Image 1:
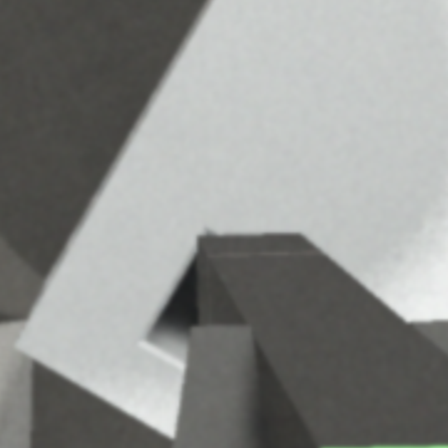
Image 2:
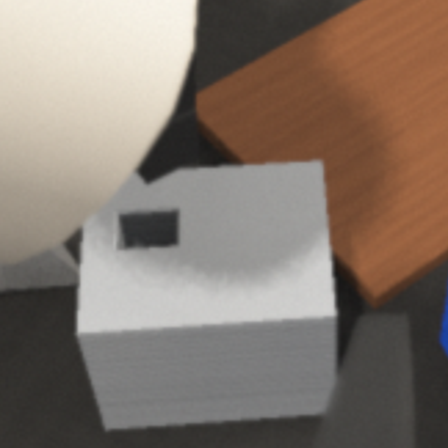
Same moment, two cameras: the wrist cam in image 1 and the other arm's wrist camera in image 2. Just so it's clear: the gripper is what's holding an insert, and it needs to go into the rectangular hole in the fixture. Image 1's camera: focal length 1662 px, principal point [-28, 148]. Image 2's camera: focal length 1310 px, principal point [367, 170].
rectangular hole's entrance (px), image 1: [216, 311]
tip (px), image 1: [250, 303]
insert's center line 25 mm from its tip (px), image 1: [284, 356]
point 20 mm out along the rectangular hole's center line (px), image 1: [221, 355]
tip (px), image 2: [161, 157]
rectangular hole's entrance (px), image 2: [147, 228]
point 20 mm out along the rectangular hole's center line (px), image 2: [134, 166]
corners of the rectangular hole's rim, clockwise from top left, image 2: [117, 212], [177, 209], [177, 244], [116, 248]
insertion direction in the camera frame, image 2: [-0.01, 0.63, 0.77]
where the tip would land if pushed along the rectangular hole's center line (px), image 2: [173, 225]
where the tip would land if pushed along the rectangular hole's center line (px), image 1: [240, 262]
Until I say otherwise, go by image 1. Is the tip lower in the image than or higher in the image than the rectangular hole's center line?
higher
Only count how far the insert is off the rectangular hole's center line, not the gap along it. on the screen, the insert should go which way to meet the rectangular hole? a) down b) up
a
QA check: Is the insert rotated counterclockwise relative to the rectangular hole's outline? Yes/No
Yes
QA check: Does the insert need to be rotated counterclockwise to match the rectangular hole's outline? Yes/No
No
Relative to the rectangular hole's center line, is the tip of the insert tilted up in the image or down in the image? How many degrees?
down, 2 deg
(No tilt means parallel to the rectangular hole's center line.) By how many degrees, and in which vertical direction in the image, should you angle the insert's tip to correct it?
2° up
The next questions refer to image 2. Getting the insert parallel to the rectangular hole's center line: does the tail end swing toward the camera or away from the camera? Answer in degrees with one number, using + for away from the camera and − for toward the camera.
+2
